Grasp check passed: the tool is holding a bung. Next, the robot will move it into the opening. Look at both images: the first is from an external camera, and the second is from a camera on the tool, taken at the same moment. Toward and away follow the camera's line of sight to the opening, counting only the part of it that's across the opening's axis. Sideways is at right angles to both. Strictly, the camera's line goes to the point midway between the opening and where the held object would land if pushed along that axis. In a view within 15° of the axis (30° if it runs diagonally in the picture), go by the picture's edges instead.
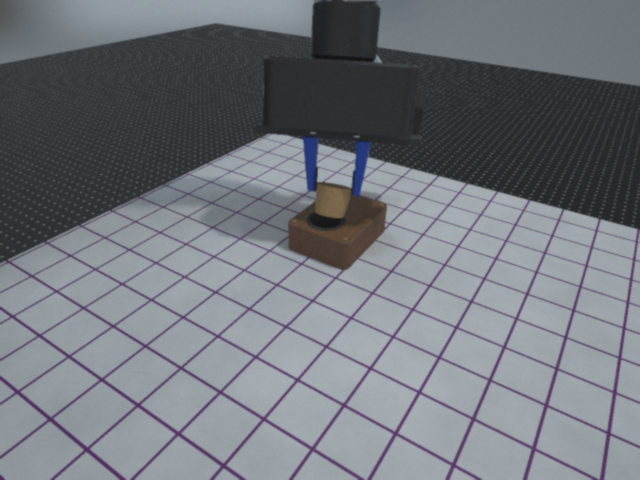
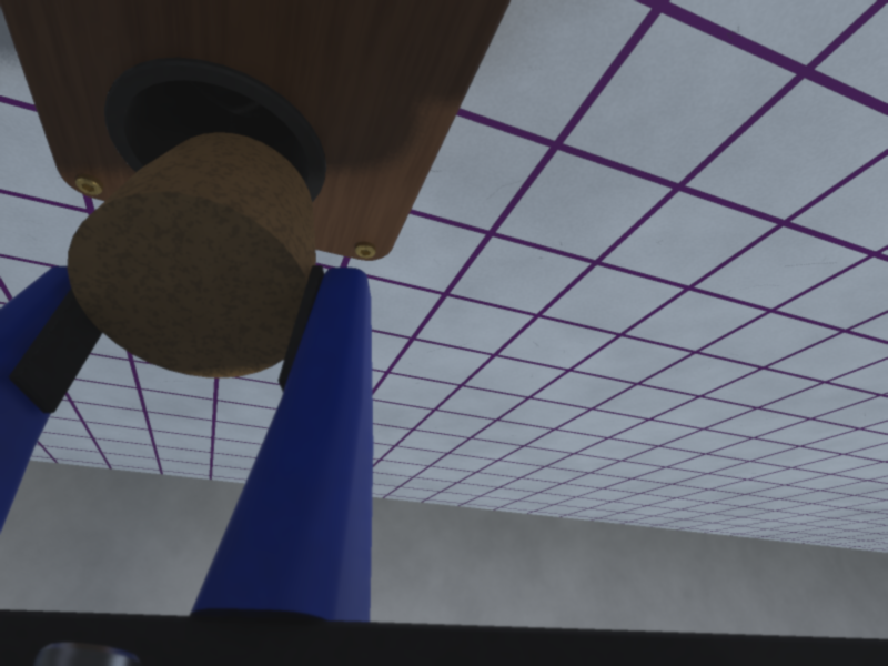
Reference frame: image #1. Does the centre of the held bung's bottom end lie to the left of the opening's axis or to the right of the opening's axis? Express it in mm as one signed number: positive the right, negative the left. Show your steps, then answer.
Leading end at (329, 214), opening at (326, 219)
Gap along the axis ≈ 7.8 mm
Pushed straight in, it lands at (329, 221)
Its miss has a component of 3.2 px to the right
Scale that way ≈ 1.14 px/mm
Offset = 3.2 / 1.14 = 2.8 mm
Answer: +2.8

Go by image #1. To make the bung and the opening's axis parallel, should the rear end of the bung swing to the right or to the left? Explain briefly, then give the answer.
Leading end at (329, 214)
20 mm back along its center line: (333, 191)
If it were straight, that would be at (330, 193)
The difference has a component of 3.4 px to the right
At about 1.18 px/mm, that's 3.4 / 1.18 = 2.9 mm
Its rear end leans asin(2.9 / 20) = 8° that way, so its leading end points to the left
Answer: left

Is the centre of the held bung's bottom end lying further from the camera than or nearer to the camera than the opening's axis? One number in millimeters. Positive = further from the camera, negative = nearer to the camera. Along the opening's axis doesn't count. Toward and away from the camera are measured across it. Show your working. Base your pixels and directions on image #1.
Image #1: leading end at (329, 214), opening at (326, 219)
Image #2: leading end at (237, 206), opening at (220, 156)
Let g be the gap along the axis, d the offset away from image #1's camera, and s the offset to the right in image #1
s ≈ 2.8 mm
In image #1 it looks 4.7 mm out along the axis: 0.86 g + 0.52 d = 4.7
In image #2 it looks 6.7 mm out along the axis: 0.75 g - 0.5 d - 0.42 s = 6.7
Solving: g = 7.9 mm, d = -4.0 mm
Answer: -4.0

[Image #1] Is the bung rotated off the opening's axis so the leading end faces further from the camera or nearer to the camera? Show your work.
If it were straight, the bung would be seen about 59° from end-on
It's seen about 79° from end-on
Its rear end leans 79 - 59 = 20° further from the camera, so its leading end points nearer to the camera
Answer: nearer
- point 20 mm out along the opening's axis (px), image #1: (326, 199)
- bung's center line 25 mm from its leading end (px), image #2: (195, 297)
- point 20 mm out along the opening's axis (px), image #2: (191, 252)
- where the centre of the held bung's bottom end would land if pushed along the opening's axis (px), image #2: (247, 171)

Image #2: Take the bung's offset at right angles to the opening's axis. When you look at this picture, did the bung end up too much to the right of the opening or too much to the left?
right
